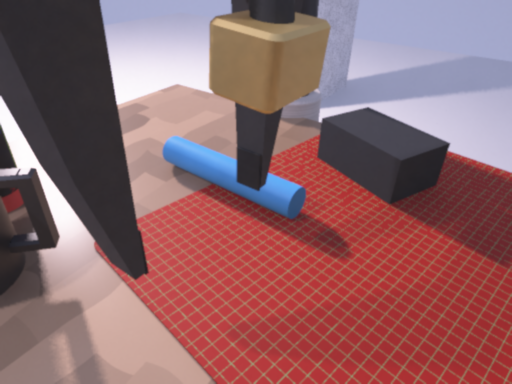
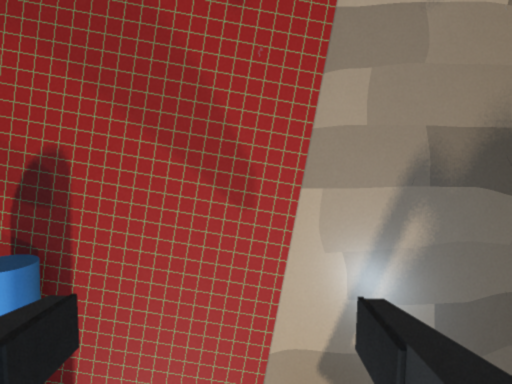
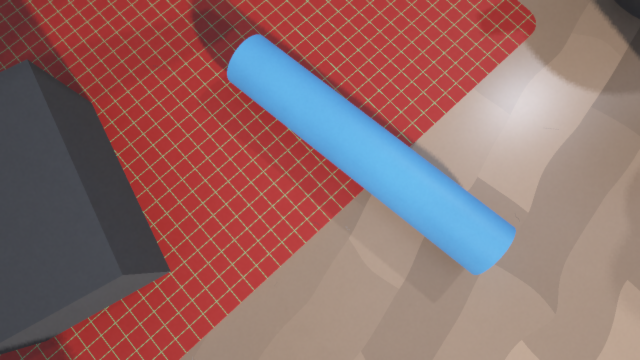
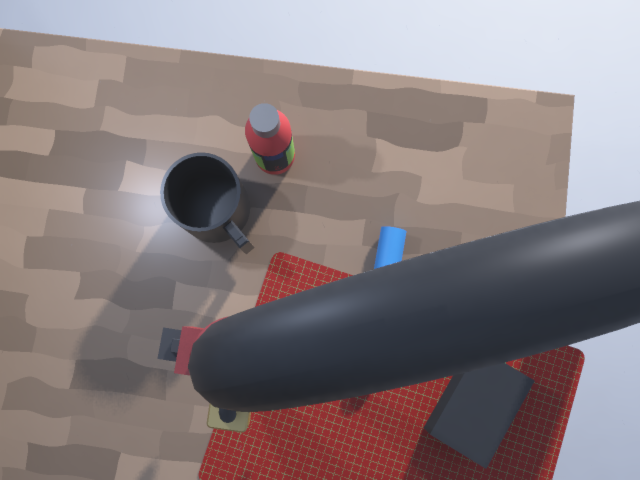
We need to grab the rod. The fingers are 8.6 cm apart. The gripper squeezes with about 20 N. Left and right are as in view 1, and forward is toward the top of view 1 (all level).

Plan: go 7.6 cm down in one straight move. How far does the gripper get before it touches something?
About 6.7 cm
